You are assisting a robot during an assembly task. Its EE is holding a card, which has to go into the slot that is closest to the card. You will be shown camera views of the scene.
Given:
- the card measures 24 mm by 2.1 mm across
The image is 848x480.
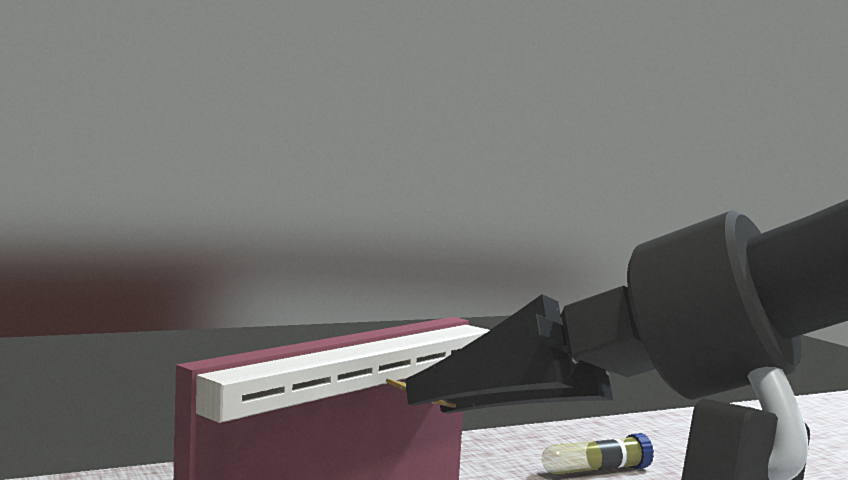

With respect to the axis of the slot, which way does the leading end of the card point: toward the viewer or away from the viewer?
Toward
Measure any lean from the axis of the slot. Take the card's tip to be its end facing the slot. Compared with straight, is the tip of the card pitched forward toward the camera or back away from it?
The tip is pitched forward toward the camera.
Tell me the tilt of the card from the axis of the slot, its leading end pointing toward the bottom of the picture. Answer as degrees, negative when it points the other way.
-6
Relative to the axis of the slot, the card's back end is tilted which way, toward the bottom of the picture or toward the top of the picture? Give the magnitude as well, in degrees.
6 deg down
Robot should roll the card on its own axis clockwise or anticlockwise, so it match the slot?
anticlockwise
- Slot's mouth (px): [395, 365]
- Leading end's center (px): [398, 383]
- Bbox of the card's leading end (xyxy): [384, 378, 410, 387]
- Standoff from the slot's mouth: 3.5 mm
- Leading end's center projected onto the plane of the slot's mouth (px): [393, 381]
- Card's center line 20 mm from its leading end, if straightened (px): [425, 391]
